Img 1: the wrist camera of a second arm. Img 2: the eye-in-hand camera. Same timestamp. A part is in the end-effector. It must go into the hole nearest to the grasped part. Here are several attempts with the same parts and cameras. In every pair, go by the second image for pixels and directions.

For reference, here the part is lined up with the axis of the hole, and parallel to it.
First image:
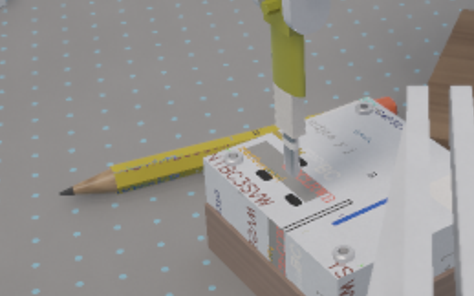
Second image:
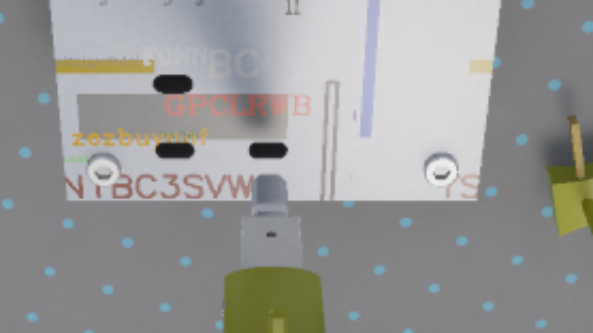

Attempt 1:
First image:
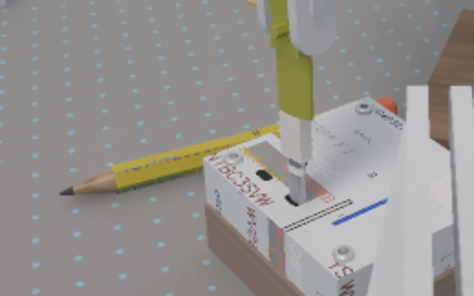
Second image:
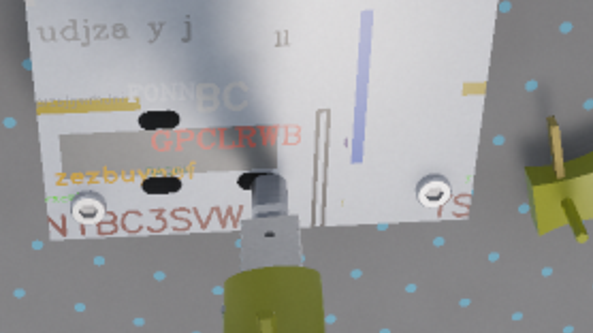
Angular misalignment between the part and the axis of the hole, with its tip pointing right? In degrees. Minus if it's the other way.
4
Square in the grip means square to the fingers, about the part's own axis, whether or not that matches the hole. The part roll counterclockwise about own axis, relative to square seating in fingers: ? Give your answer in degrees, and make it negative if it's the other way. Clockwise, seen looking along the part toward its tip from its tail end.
7
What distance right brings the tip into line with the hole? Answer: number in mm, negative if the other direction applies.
-1.5

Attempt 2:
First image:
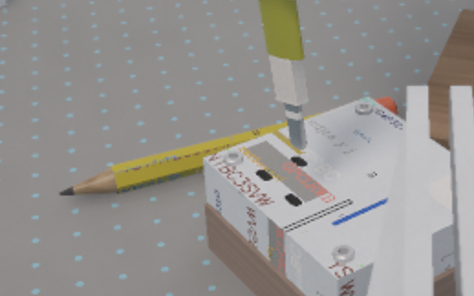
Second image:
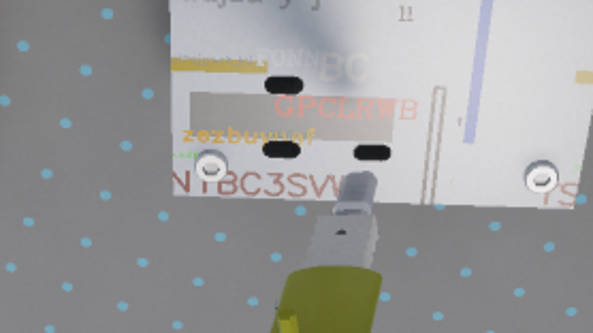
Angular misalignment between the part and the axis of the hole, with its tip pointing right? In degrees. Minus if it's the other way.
10
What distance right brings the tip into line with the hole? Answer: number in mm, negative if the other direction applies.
1.7
